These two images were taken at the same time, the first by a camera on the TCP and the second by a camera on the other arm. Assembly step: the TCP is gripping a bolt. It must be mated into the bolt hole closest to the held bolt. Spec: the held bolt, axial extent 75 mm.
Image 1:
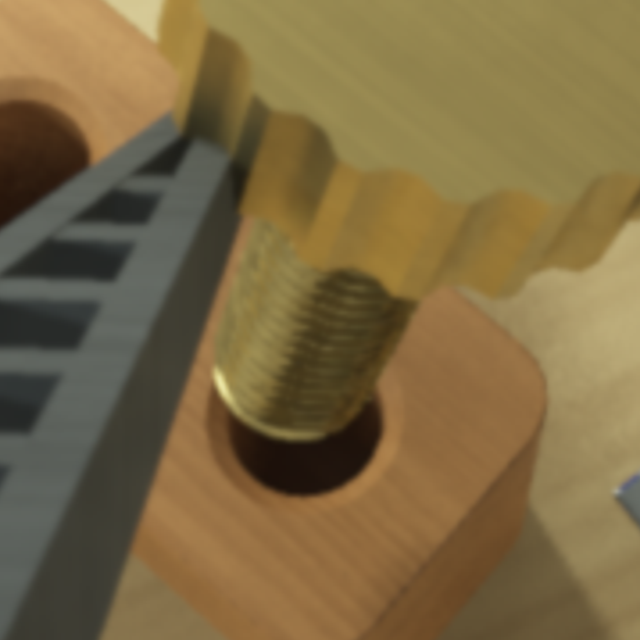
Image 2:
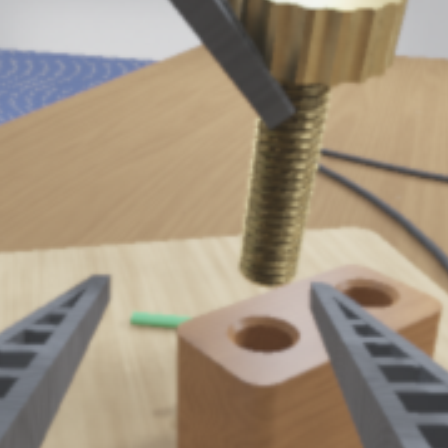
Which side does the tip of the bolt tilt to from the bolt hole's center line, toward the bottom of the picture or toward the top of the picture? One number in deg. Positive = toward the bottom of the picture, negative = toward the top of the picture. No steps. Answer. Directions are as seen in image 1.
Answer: +6

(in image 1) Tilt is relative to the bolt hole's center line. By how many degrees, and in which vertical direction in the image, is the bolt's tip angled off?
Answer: 6° down

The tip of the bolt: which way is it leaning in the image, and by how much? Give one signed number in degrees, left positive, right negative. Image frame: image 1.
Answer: 12°

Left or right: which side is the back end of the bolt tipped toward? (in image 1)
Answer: Right
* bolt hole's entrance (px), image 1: [304, 414]
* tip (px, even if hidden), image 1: [293, 364]
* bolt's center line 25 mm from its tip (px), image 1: [340, 256]
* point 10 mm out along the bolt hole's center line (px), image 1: [299, 389]
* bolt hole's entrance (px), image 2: [263, 333]
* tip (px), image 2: [267, 270]
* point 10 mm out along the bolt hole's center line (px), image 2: [265, 301]
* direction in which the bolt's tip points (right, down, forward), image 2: [-0.08, 0.78, 0.62]
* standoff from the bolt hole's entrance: 19.2 mm
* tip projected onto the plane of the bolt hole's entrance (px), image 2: [263, 333]
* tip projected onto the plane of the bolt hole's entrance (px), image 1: [304, 414]

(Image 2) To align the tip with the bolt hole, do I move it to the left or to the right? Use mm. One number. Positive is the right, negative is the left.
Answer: 0.0
